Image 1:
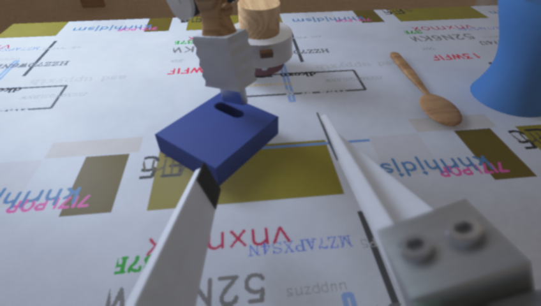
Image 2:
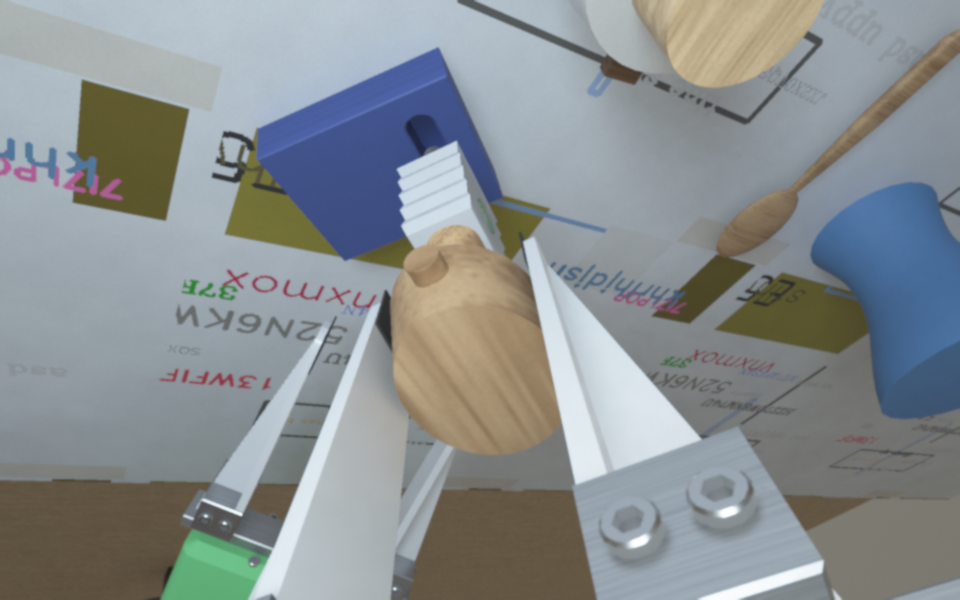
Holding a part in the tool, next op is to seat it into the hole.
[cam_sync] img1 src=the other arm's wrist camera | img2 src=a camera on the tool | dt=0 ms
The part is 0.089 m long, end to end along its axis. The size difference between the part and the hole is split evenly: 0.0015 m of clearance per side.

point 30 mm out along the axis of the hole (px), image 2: [446, 213]
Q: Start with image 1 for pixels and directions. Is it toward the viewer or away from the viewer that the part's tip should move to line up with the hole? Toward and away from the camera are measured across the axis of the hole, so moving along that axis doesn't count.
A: away
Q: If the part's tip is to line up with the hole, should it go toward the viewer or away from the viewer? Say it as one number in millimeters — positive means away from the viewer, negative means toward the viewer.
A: 3
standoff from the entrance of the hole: 8 mm
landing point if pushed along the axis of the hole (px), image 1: [236, 111]
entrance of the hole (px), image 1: [229, 109]
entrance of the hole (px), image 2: [431, 147]
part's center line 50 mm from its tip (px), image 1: [217, 25]
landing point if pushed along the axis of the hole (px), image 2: [440, 157]
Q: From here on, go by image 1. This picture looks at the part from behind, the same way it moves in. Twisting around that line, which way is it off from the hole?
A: Counterclockwise.
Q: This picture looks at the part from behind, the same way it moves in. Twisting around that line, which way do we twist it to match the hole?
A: Clockwise.
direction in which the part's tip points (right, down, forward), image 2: [-0.13, -0.64, 0.76]
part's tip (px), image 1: [235, 101]
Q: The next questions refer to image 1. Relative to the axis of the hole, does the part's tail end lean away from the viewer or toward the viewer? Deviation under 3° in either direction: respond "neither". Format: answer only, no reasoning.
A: away
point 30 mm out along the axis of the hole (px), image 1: [225, 70]
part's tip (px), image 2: [444, 173]
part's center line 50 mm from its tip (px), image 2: [463, 272]
